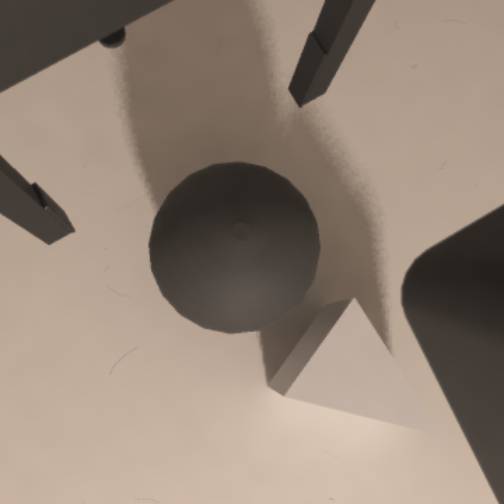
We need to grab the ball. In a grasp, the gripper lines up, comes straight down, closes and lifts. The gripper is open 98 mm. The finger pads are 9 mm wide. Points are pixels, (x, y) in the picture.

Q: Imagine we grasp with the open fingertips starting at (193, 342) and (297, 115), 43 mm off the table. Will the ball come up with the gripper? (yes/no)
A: yes
